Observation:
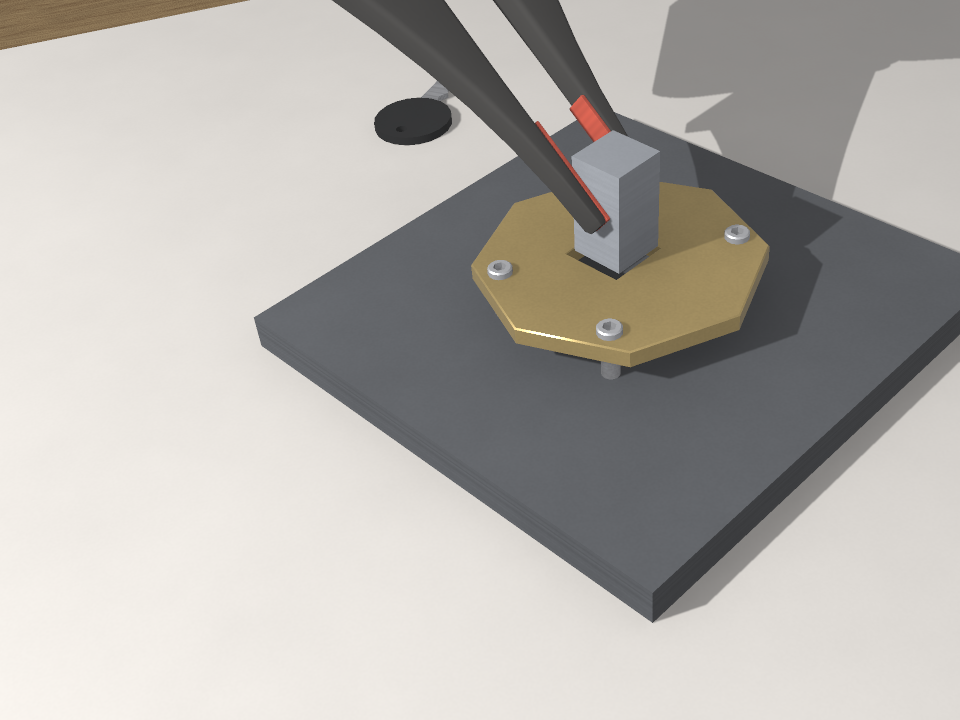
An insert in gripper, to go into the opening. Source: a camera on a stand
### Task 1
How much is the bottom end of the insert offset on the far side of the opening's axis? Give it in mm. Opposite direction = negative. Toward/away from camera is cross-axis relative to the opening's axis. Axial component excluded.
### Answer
+0.6

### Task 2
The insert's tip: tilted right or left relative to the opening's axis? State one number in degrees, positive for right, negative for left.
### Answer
-1

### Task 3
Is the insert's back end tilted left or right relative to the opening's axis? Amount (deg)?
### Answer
1 degree right

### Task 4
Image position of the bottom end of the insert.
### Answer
(616, 248)

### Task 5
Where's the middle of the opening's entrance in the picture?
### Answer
(613, 250)

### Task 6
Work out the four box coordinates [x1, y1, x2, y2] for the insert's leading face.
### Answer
[574, 223, 658, 273]

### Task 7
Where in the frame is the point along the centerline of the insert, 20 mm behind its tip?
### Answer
(616, 186)

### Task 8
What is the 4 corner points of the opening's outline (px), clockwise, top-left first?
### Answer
(566, 253), (610, 223), (660, 247), (616, 279)

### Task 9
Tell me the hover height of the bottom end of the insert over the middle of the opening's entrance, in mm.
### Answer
0.3

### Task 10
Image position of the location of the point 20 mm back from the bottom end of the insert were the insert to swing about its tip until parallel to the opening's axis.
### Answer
(614, 185)

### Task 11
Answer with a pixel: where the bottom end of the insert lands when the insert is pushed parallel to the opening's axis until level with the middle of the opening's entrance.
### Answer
(616, 249)
